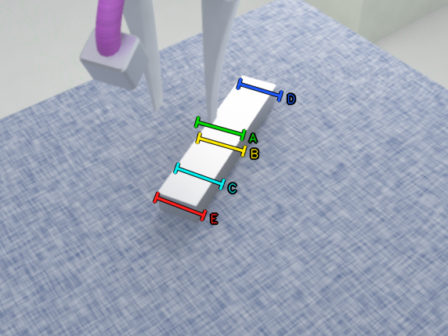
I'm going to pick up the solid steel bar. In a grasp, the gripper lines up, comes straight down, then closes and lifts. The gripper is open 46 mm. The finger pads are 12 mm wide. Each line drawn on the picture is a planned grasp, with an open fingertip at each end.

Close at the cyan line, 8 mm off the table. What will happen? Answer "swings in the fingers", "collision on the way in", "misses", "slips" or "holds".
swings in the fingers
